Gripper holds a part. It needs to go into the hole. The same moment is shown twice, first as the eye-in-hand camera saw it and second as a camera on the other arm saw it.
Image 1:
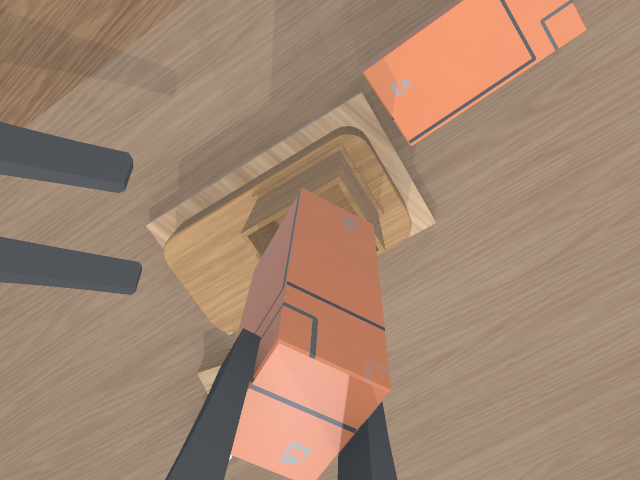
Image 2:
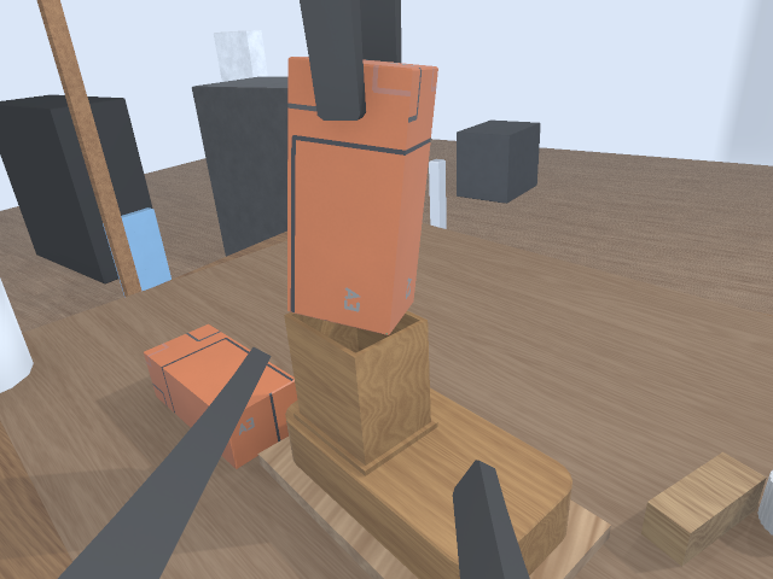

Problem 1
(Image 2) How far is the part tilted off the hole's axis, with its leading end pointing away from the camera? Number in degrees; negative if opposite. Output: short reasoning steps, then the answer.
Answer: If it were straight, the part would be seen about 63° from end-on
It's seen about 63° from end-on
Its back end leans 63 - 63 = 0°
Final answer: 0
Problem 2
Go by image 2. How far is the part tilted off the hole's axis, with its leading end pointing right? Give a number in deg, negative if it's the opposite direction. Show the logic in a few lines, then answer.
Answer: Leading end at (352, 307)
50 mm back along its center line: (360, 178)
If it were straight, that would be at (340, 178)
The difference has a component of 19.9 px right
At about 2.91 px/mm, that's 19.9 / 2.91 = 6.8 mm
Its back end leans asin(6.8 / 50) = 8° that way, so its leading end points left
Final answer: -8
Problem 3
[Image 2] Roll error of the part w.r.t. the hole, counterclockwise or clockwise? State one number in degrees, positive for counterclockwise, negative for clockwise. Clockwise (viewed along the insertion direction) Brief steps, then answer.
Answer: Across its leading end, its midline runs from (307, 297) to (400, 318)
Matched to the hole, that would run from (323, 289) to (386, 327)
So it's rolled about 29° counterclockwise
Final answer: +29
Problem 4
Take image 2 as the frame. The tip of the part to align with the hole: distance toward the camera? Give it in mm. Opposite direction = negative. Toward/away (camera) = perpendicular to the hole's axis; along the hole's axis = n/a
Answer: 0.0
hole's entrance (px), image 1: (313, 243)
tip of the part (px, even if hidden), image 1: (312, 246)
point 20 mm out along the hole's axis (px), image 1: (310, 263)
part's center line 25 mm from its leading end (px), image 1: (309, 282)
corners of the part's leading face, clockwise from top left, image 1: (302, 189), (371, 224), (321, 298), (256, 268)
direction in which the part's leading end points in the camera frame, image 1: [0.04, -0.47, 0.88]
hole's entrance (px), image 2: (354, 317)
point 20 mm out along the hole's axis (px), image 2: (349, 270)
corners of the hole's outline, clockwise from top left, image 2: (291, 314), (352, 288), (420, 320), (355, 353)
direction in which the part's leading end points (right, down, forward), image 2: [-0.07, 0.91, 0.41]
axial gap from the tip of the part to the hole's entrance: 4.4 mm
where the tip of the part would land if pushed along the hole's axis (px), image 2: (353, 317)
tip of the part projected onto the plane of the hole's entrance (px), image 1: (313, 242)
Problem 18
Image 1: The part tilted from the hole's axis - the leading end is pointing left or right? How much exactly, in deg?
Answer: 1° left
